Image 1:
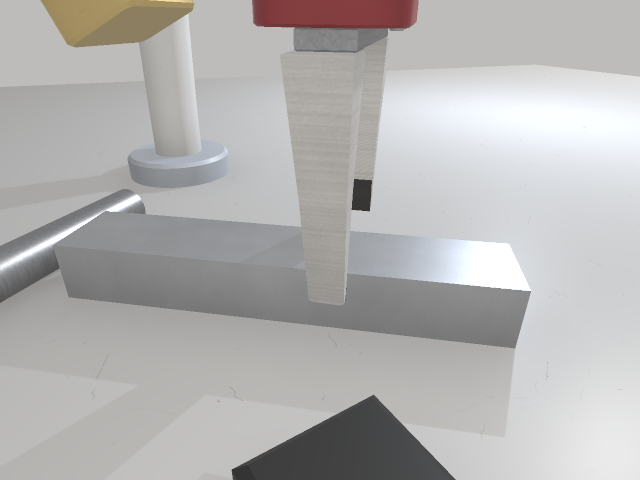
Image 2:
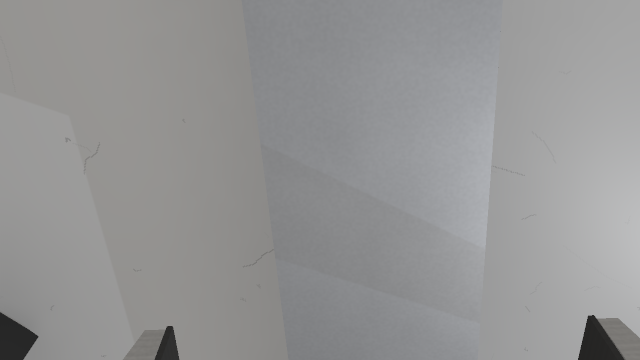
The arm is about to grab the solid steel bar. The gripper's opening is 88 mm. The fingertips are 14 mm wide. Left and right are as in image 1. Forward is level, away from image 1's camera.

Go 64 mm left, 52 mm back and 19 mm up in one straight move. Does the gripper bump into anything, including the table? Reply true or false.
false
